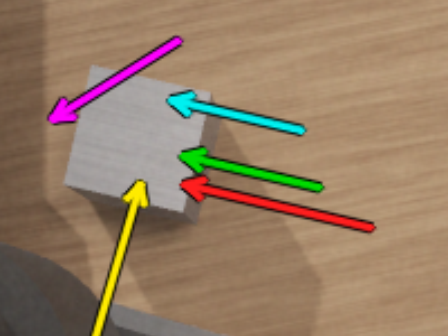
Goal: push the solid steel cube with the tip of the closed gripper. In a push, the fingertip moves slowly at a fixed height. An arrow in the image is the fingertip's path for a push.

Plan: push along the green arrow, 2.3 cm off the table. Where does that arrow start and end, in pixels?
From [319, 187] to [184, 156]

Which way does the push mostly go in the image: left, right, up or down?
left

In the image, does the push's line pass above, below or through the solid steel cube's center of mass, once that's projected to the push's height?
Through it

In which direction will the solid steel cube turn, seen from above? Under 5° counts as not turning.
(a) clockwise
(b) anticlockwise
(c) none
c
